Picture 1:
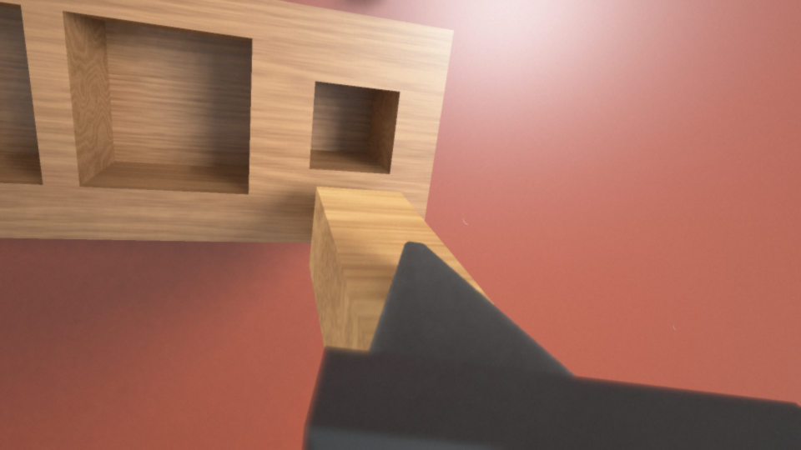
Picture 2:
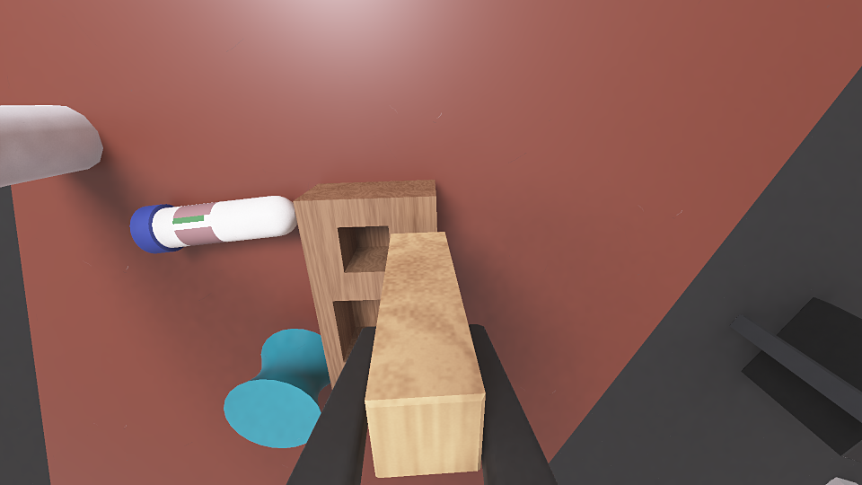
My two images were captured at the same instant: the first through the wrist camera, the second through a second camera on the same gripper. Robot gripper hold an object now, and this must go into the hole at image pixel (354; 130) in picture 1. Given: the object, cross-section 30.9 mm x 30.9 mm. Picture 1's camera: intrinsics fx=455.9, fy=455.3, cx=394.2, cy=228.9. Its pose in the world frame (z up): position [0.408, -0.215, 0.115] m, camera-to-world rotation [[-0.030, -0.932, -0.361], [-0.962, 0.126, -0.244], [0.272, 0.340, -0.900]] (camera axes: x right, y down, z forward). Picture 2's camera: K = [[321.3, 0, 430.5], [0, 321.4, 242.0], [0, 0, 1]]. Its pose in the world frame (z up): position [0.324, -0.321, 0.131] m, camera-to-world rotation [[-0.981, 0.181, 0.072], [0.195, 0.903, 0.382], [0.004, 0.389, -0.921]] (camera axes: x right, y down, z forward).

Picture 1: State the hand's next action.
Tilt the object's back end 3° up in the image, pivoting on its tip. Shift the object 0.0038 m right and 0.0341 m up in the image. Then push it straight in.
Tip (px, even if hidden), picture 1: [354, 227]
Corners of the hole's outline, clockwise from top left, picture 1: [315, 81], [400, 91], [389, 174], [309, 168]
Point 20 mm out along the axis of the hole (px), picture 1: [366, 138]
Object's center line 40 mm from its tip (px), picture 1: [377, 279]
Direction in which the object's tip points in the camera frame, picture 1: [-0.25, -0.39, 0.89]
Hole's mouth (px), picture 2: [365, 250]
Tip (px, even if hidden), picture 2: [418, 256]
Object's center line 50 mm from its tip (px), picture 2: [421, 304]
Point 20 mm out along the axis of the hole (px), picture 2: [359, 264]
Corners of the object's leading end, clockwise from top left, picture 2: [393, 234], [442, 232], [442, 275], [396, 277]
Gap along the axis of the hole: 0.0129 m
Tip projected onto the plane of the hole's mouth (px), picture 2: [419, 247]
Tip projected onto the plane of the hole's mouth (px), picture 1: [347, 217]
